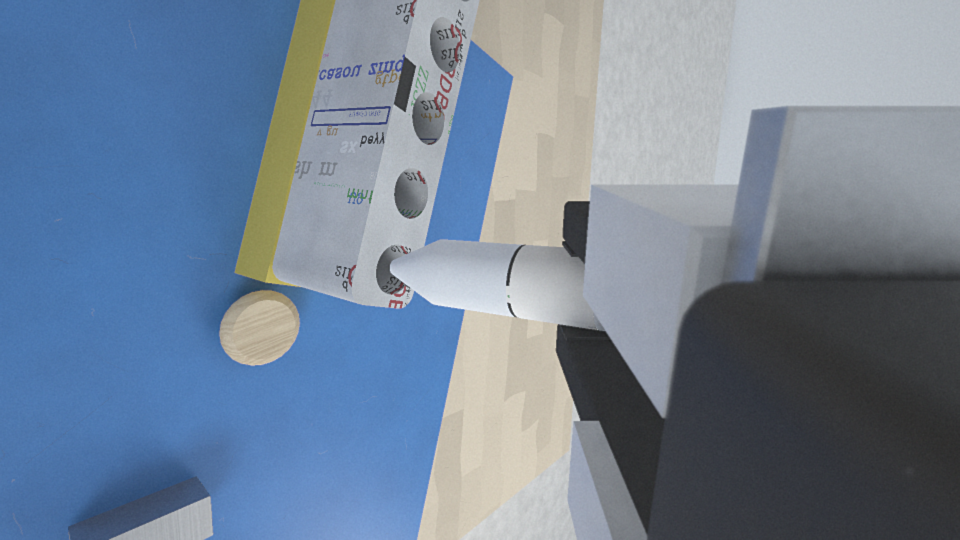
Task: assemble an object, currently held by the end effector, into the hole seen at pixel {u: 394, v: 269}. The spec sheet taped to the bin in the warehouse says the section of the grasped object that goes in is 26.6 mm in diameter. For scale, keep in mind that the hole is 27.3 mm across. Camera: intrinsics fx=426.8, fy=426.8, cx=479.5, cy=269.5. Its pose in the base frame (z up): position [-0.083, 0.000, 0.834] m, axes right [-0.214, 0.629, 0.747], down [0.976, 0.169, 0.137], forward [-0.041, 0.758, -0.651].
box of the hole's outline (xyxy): [376, 244, 411, 294]
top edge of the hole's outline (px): (400, 245)
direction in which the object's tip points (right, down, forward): [-0.87, -0.09, 0.48]
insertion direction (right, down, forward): [-0.84, -0.16, 0.52]
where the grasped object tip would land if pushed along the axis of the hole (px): (345, 256)
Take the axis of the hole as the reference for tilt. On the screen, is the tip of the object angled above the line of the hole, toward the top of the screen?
No
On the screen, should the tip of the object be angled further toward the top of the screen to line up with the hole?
Yes
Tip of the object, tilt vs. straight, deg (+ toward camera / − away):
3°
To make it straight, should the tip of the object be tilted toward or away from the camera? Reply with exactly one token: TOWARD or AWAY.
AWAY
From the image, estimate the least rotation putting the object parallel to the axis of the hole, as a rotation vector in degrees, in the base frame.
[3, 5, -1]
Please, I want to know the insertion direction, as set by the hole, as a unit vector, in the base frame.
[0.00, -0.16, -0.99]
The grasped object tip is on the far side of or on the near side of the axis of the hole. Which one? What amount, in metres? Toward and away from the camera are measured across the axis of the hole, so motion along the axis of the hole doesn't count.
near side, 0.035 m
